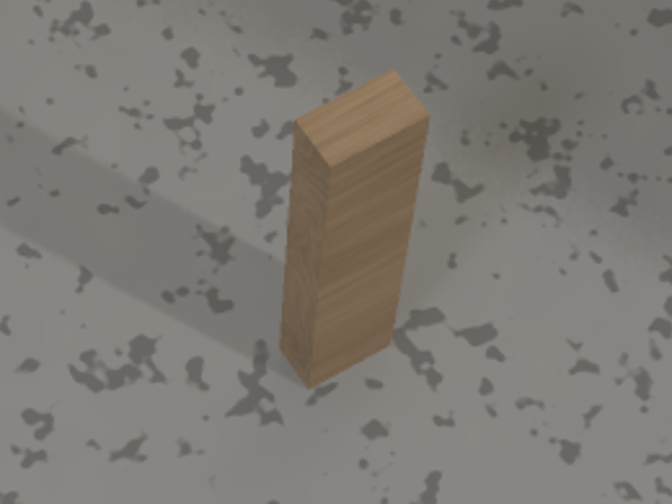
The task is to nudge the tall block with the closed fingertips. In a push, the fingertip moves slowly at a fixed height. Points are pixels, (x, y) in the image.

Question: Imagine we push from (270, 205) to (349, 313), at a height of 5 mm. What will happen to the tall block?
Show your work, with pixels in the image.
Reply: In the image, it goes mostly down.
The center of mass is at (347, 243). Projected to the push's height, it's at (336, 335).
The push's line passes right of the center of mass.
Pushing down, right of the center of mass, turns it clockwise.
Answer: It slides, and turns clockwise by about 40° (seen from above).
